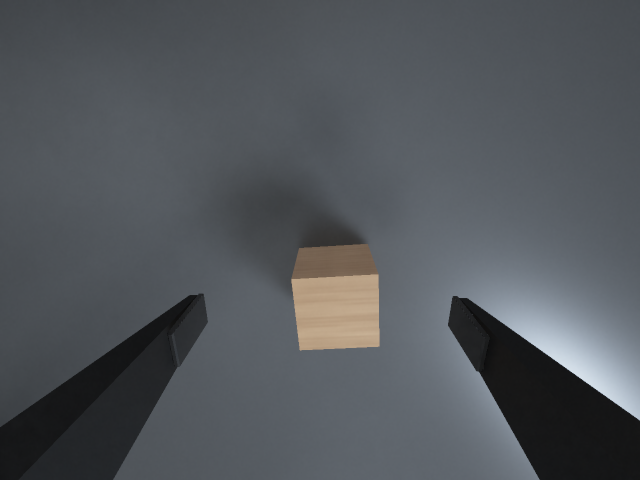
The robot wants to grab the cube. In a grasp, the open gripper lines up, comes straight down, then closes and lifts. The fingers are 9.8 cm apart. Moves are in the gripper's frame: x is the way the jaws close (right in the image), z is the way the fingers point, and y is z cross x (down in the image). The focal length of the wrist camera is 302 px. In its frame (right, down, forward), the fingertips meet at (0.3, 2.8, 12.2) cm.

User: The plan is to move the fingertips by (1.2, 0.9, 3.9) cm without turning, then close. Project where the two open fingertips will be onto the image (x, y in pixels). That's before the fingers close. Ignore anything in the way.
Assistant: (259, 282) and (442, 284)

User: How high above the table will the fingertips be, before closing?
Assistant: 1.8 cm

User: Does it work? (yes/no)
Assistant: yes

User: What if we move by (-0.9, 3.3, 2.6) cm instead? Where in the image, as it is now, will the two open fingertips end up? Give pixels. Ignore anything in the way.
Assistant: (217, 334) and (405, 337)

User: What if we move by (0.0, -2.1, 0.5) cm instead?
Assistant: (204, 255) and (452, 257)

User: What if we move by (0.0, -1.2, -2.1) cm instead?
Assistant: (176, 310) and (480, 314)

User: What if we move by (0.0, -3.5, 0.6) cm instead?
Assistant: (200, 220) and (457, 221)

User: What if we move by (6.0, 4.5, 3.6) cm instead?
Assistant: (346, 344) and (523, 346)

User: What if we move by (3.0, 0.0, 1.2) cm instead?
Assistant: (283, 294) and (509, 296)
